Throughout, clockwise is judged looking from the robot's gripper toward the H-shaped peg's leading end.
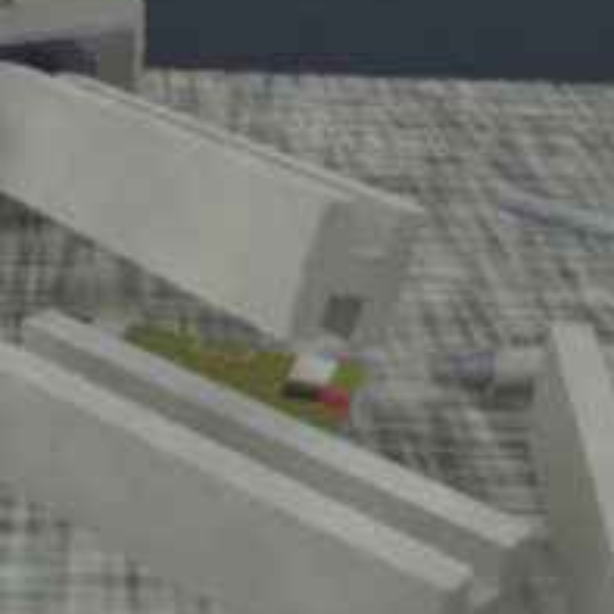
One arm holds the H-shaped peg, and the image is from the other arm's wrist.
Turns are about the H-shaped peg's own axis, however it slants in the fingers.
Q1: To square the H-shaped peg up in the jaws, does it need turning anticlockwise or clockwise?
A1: clockwise

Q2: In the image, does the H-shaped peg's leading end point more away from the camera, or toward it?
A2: toward
